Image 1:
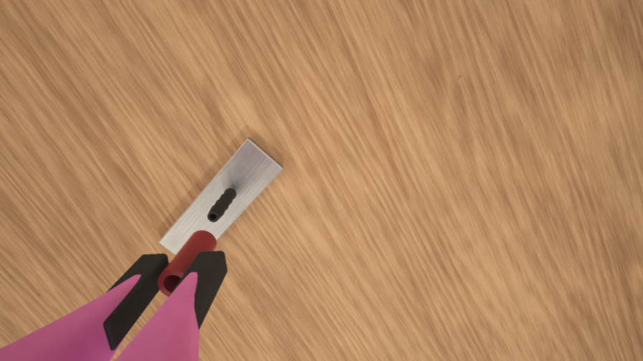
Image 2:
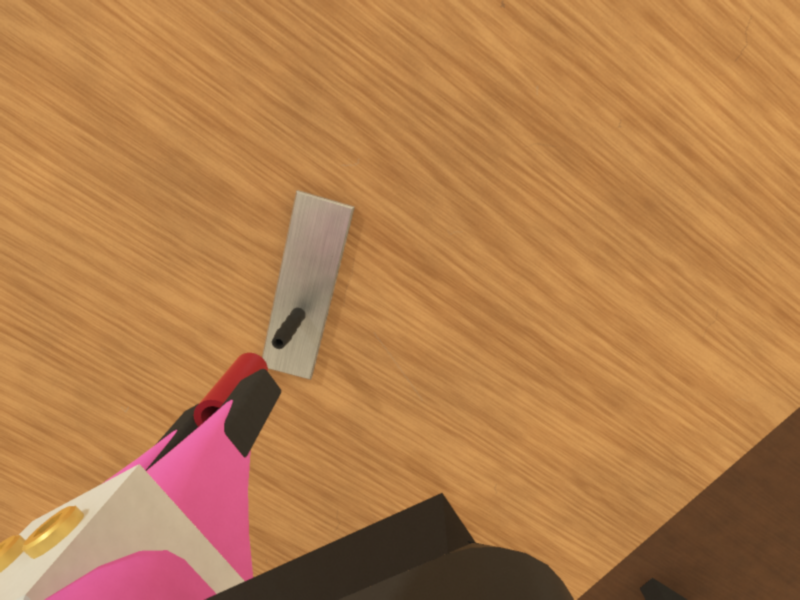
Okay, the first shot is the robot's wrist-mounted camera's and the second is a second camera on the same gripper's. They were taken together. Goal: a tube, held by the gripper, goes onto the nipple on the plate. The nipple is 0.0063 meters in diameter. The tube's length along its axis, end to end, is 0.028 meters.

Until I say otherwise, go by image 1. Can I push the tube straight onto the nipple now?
Not yet. Move the tube 2 mm left and 2 mm up in the image. Then slide it straight on.

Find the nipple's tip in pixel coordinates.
(212, 217)

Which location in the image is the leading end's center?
(203, 242)

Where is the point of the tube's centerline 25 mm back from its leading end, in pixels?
(177, 279)

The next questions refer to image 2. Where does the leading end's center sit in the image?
(251, 367)

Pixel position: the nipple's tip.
(278, 342)

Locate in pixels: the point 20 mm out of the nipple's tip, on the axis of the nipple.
(260, 368)

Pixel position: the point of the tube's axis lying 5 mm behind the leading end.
(246, 374)

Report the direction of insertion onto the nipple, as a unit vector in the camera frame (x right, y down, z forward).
[0.02, -0.31, 0.95]

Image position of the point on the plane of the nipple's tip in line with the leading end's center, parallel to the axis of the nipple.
(270, 341)

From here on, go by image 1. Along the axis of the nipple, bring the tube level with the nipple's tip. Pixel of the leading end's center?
(218, 220)
